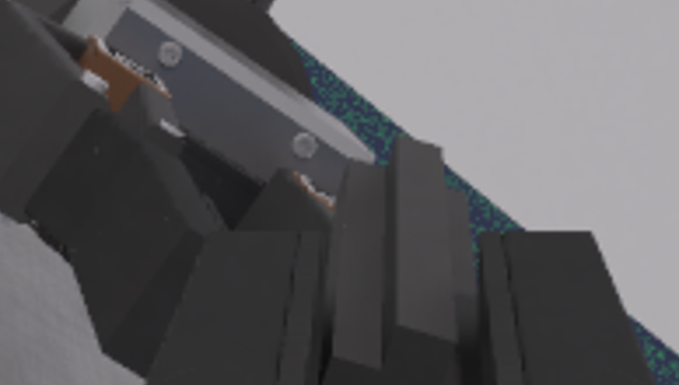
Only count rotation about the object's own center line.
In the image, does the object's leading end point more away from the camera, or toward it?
Away

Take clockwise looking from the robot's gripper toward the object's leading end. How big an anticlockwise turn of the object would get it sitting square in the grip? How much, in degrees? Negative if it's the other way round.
+18

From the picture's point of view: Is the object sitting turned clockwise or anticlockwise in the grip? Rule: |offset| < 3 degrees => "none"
Clockwise

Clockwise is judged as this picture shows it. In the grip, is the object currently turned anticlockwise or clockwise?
Clockwise

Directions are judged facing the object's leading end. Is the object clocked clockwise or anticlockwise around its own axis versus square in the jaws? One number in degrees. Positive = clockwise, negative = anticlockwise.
-18
